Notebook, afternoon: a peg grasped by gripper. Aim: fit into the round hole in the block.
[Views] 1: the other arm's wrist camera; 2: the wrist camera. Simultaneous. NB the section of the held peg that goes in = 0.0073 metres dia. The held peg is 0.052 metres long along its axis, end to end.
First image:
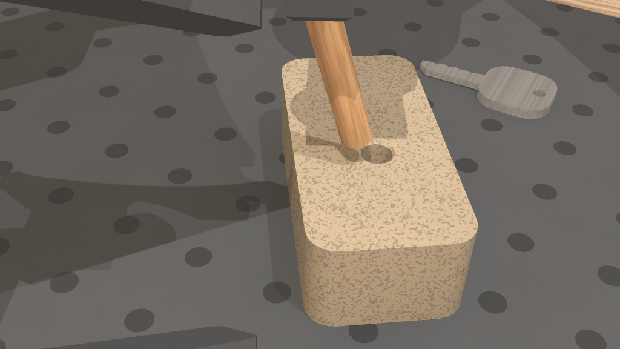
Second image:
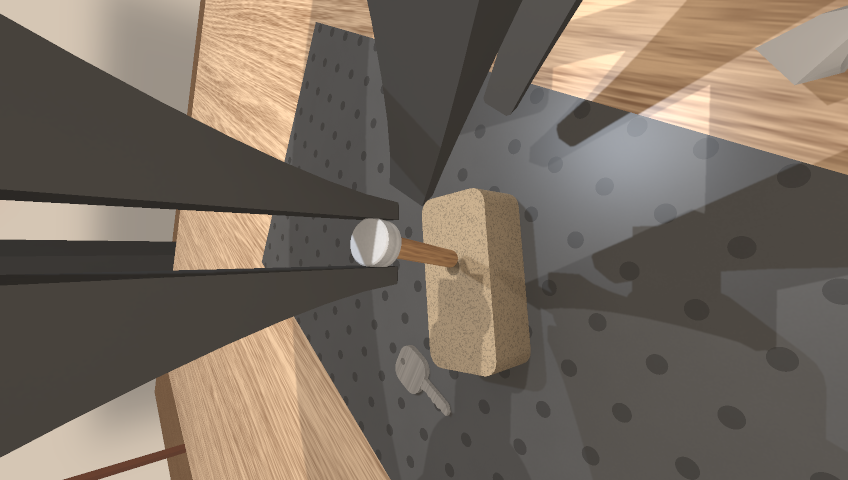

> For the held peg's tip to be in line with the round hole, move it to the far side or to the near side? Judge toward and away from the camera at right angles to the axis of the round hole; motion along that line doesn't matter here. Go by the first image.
far side
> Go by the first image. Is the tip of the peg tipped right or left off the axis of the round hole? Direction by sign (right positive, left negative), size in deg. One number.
14
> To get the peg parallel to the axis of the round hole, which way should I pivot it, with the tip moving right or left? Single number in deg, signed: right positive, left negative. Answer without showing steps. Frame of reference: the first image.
-14
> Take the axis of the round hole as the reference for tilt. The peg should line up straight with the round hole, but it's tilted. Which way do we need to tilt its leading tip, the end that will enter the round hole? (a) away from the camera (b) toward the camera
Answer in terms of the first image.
b
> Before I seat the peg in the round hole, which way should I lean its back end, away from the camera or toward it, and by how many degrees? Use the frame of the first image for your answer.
Away from the camera, by 9 degrees.
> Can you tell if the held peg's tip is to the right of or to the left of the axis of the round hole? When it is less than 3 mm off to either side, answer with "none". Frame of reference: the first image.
left
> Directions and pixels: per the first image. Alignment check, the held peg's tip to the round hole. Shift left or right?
right
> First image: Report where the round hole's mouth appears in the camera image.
(376, 152)
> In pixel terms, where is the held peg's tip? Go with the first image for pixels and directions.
(356, 137)
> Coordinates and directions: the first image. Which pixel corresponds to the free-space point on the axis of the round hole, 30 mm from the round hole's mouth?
(387, 42)
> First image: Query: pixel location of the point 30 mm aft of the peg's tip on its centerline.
(327, 33)
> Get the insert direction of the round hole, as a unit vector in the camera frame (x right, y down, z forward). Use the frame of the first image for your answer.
[-0.02, 0.76, 0.64]
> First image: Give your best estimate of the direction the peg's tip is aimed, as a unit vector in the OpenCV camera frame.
[0.24, 0.66, 0.72]
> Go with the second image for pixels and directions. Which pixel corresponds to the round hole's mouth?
(452, 266)
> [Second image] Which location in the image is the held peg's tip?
(450, 258)
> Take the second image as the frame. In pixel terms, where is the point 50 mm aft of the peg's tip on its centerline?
(372, 242)
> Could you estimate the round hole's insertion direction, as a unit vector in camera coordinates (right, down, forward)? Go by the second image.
[0.74, 0.02, 0.68]
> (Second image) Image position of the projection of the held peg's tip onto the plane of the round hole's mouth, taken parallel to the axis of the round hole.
(461, 258)
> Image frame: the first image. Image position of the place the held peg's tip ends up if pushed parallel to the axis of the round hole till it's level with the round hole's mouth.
(354, 161)
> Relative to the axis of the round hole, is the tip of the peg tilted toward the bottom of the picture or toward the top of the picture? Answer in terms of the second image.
down
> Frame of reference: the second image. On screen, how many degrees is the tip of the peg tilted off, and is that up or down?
6°, down
